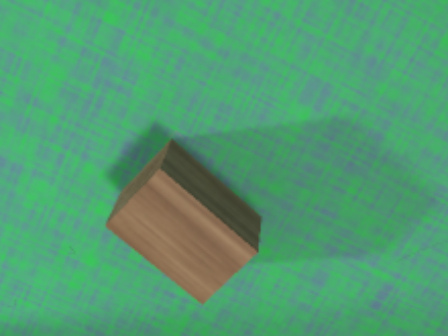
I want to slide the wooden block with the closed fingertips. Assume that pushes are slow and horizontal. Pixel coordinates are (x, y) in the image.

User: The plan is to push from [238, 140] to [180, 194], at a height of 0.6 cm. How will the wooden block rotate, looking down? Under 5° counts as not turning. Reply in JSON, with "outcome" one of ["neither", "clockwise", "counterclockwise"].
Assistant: {"outcome": "counterclockwise"}
